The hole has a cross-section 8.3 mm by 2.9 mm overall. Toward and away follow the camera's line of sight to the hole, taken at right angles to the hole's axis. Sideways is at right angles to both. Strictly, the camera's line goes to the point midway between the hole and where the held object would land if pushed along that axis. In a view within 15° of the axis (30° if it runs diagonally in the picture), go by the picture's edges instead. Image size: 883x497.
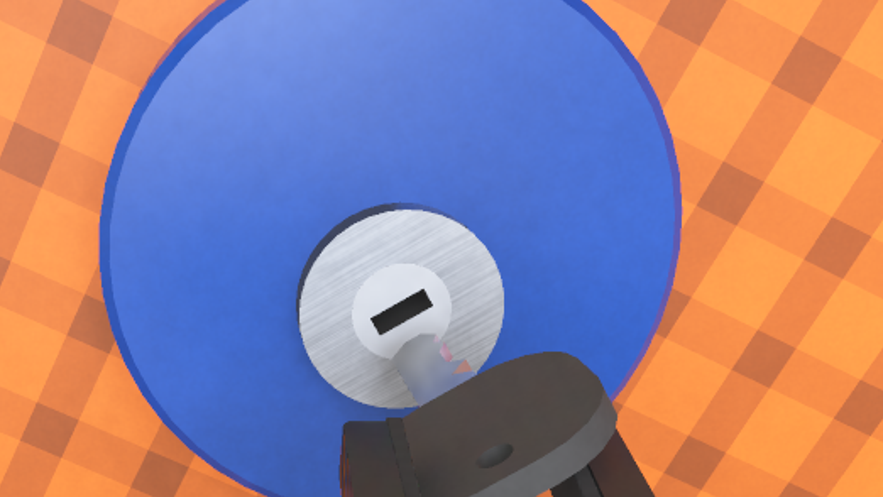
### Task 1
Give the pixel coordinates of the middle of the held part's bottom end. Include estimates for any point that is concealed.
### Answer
[416, 345]
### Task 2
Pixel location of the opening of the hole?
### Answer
[401, 312]
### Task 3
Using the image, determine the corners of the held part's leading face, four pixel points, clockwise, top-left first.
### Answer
[405, 342], [420, 333], [428, 348], [413, 356]
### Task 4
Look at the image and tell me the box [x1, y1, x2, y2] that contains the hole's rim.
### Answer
[369, 288, 433, 335]
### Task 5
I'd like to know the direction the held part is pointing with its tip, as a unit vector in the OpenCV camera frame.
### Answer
[-0.02, -0.35, 0.94]
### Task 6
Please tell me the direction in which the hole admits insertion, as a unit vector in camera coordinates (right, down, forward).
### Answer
[0.00, -0.36, 0.93]
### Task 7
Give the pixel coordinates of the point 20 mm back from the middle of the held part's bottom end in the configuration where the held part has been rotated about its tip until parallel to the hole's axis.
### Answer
[445, 394]
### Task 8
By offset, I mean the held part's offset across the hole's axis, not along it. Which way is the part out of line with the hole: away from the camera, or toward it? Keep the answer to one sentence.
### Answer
It is out of line away from the camera.
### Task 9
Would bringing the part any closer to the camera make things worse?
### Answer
No
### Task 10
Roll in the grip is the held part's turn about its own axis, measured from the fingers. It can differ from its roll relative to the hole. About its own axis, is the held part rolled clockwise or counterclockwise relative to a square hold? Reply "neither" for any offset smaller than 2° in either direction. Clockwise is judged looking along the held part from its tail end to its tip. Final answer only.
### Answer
counterclockwise
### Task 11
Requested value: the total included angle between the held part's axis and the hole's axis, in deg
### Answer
1
